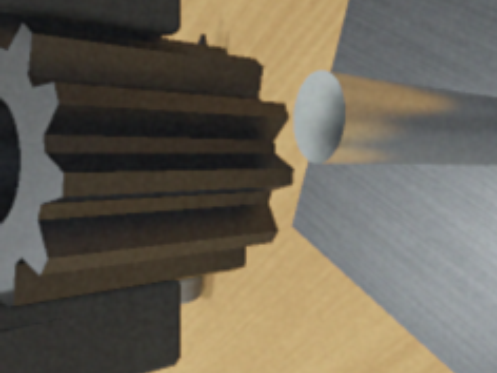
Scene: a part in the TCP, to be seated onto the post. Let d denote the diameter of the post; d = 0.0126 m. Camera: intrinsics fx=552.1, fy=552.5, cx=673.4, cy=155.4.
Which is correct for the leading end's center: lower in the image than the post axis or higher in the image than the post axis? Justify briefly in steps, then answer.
Leading end at (221, 159), post at (318, 116)
Gap along the axis ≈ 8.4 mm
Pushed straight on, it lands at (293, 160)
Its miss has a component of 44.7 px toward the bottom of the picture
Scale that way ≈ 7.3 px/mm
Offset = 44.7 / 7.3 = 6.1 mm
So: Lower

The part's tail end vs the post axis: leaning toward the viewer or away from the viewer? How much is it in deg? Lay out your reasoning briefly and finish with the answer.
Leading end at (221, 159)
10 mm back along its center line: (117, 160)
If it were straight, that would be at (112, 157)
The difference has a component of 4.0 px toward the viewer
At about 3.45 px/mm, that's 4.0 / 3.45 = 1.2 mm
Its tail end leans asin(1.2 / 10) = 7° that way, so its leading end points away from the viewer
So: 7 degrees toward

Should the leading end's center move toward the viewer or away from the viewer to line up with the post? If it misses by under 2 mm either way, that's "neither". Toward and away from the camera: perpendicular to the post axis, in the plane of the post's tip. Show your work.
Leading end at (221, 159), post at (318, 116)
Gap along the axis ≈ 8.4 mm
Pushed straight on, it lands at (293, 160)
Its miss has a component of 22.5 px away from the viewer
Scale that way ≈ 3.99 px/mm
Offset = 22.5 / 3.99 = 5.6 mm
So: Toward
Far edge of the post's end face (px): (293, 116)
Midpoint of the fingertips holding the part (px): (162, 155)
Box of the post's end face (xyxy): [293, 70, 345, 163]
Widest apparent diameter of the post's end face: 93 px
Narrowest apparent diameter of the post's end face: 52 px
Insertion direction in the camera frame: [0.49, 0.02, 0.87]
